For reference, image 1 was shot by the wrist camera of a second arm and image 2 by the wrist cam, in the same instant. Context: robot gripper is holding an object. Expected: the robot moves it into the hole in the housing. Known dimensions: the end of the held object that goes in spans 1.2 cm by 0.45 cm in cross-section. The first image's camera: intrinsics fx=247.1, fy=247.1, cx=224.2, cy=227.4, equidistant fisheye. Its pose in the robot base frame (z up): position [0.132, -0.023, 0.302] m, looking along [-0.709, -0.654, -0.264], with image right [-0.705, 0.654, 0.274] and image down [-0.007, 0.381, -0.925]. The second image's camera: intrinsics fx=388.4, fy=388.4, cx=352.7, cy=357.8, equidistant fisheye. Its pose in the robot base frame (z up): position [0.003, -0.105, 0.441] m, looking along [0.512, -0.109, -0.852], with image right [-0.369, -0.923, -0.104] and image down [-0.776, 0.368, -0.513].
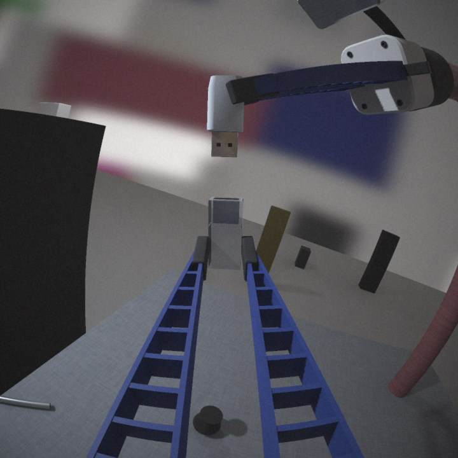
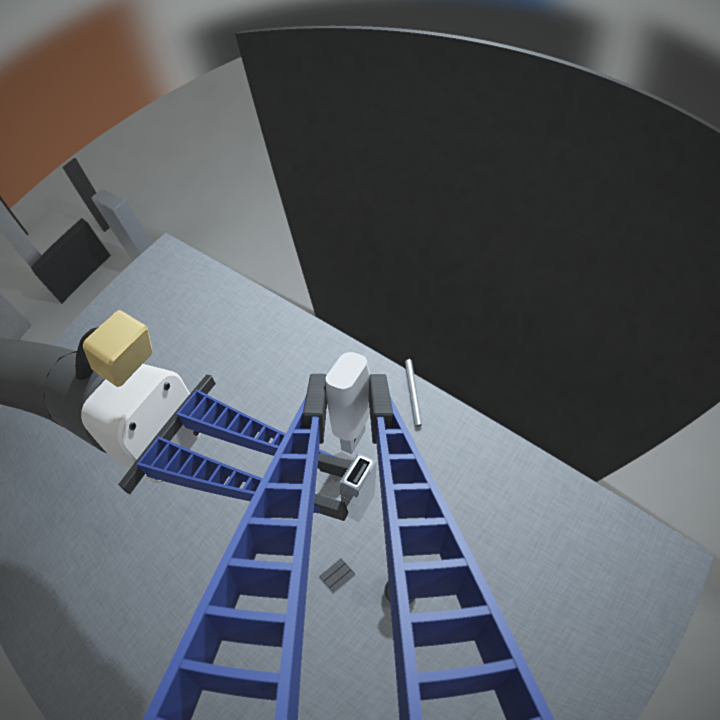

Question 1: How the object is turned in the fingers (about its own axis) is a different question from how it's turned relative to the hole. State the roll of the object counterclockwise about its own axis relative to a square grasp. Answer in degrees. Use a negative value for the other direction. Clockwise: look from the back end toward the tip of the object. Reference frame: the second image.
-27
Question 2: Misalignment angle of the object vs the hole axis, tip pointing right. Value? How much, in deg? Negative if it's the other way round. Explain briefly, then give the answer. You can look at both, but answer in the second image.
Tip at (353, 440)
30 mm back along its center line: (348, 388)
If it were straight, that would be at (352, 388)
The difference has a component of 4.0 px left
At about 3.16 px/mm, that's 4.0 / 3.16 = 1.3 mm
Its back end leans asin(1.3 / 30) = 2° that way, so its tip points right
So: 2
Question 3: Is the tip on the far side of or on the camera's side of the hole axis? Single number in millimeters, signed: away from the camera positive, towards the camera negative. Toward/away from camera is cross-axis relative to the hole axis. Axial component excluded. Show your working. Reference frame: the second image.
The second image: tip at (353, 440), hole at (358, 471)
The first image: tip at (224, 156), hole at (226, 198)
Let g be the gap along the axis, d the offset away from the second image's camera, and s the offset to the right in the second image
s ≈ -1.7 mm
In the second image it looks 11.7 mm out along the axis: 0.48 g + 0.88 d + 0.01 s = 11.7
In the first image it looks 19.9 mm out along the axis: 0.99 g - 0.06 d + 0.15 s = 19.9
Solving: g = 20.5 mm, d = 2.1 mm
So: 2.1
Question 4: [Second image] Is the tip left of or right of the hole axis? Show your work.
Tip at (353, 440), hole at (358, 471)
Gap along the axis ≈ 20.5 mm
Pushed straight in, it lands at (354, 466)
Its miss has a component of 4.1 px left
Scale that way ≈ 2.4 px/mm
Offset = 4.1 / 2.4 = 1.7 mm
So: Left
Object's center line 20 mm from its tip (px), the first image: (225, 115)
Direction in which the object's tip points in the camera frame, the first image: [-0.03, 0.95, 0.32]
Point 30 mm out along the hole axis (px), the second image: (358, 430)
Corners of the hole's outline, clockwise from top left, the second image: (360, 457), (371, 462), (356, 485), (345, 480)
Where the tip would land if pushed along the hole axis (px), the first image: (223, 199)
